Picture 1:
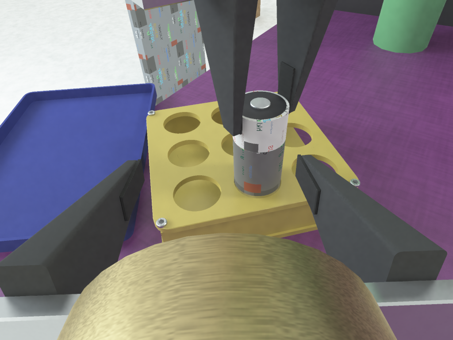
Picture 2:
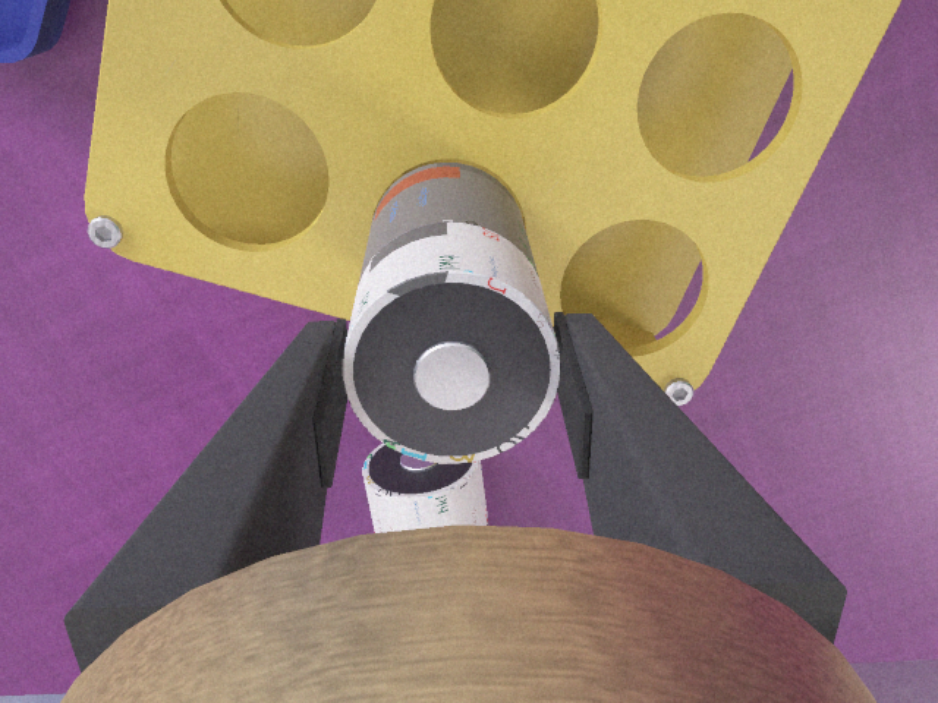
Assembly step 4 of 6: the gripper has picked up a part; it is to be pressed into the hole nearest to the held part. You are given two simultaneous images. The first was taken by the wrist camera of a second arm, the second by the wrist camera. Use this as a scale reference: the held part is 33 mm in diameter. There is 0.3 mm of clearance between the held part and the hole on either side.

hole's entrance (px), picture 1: (257, 180)
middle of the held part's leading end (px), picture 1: (257, 179)
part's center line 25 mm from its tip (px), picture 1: (258, 152)
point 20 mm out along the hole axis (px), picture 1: (258, 159)
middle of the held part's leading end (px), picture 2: (447, 237)
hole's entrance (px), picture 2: (448, 235)
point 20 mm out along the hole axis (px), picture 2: (450, 270)
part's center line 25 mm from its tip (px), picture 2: (449, 282)
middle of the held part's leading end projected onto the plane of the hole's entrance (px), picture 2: (447, 235)
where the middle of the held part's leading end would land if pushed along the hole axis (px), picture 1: (257, 180)
